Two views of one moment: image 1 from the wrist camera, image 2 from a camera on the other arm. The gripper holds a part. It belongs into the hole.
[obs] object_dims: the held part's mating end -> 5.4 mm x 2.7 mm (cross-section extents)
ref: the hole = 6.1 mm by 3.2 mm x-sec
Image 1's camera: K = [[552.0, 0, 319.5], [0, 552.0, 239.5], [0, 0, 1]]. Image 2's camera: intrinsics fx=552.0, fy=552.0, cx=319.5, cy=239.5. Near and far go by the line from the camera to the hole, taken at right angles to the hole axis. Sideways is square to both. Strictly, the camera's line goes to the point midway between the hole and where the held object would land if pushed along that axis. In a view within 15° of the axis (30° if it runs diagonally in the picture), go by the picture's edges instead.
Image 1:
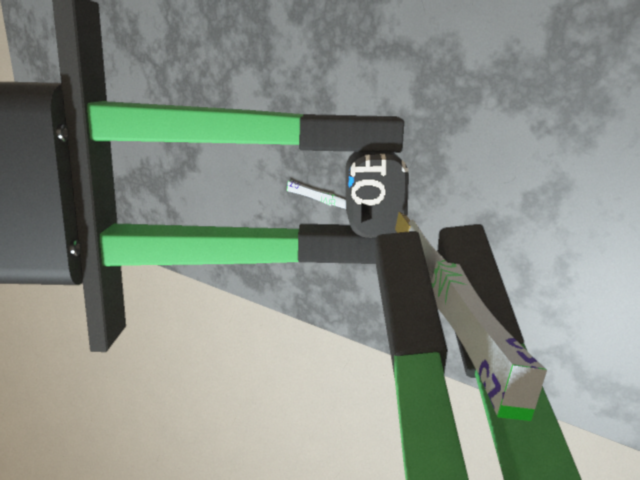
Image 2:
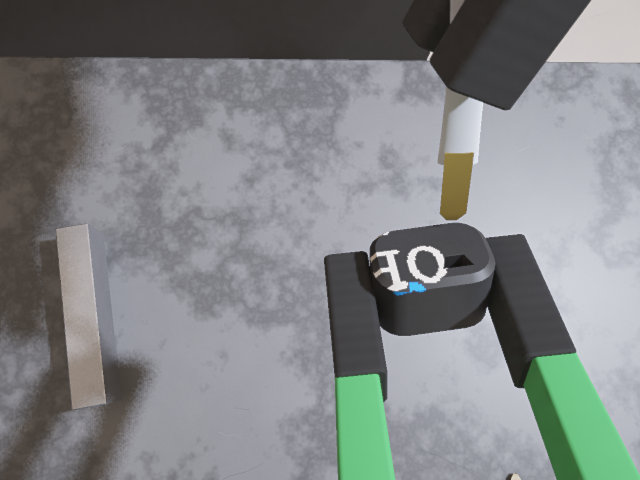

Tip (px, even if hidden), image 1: (399, 218)
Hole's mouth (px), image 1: (366, 212)
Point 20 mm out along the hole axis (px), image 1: (374, 230)
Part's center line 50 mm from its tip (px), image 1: (444, 282)
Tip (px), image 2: (451, 218)
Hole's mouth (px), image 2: (456, 260)
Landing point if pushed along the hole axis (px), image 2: (450, 228)
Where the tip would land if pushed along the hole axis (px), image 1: (398, 216)
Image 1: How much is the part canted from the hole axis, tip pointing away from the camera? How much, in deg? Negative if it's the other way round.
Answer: -1
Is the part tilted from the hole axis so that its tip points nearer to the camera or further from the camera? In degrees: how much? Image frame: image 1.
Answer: Nearer, 1°
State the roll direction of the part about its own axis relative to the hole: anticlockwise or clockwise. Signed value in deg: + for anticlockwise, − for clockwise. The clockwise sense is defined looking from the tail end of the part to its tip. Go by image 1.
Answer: -10
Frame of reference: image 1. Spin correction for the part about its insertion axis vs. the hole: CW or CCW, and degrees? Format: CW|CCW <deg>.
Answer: CCW 10
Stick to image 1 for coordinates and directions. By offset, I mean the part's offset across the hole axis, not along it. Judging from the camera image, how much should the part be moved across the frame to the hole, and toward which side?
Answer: 8 mm toward the left
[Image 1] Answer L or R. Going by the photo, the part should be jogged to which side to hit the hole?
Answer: L
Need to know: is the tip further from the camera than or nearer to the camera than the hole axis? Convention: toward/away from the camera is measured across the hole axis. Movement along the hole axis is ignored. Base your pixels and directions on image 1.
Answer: Further
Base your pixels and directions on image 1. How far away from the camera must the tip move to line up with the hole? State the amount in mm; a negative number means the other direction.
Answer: -6
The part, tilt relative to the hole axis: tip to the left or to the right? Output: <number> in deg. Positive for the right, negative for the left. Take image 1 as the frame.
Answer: -1
